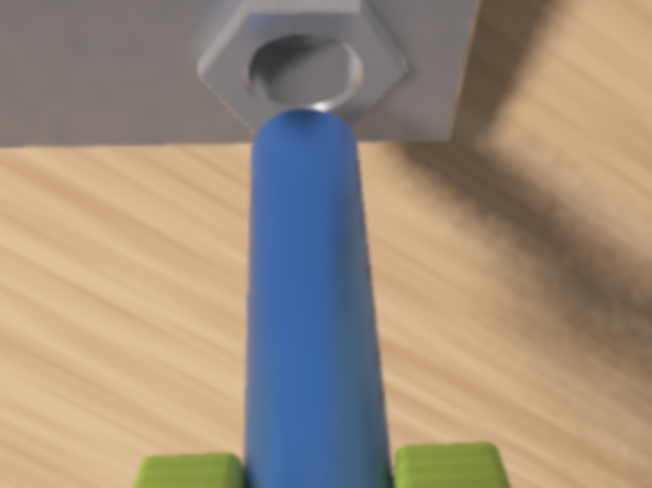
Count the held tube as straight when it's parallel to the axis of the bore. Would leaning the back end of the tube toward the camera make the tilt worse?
Yes
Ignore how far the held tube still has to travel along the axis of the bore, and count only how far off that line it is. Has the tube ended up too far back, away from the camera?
Yes
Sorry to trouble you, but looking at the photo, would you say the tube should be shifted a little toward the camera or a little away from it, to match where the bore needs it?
toward
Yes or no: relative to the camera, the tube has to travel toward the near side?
Yes
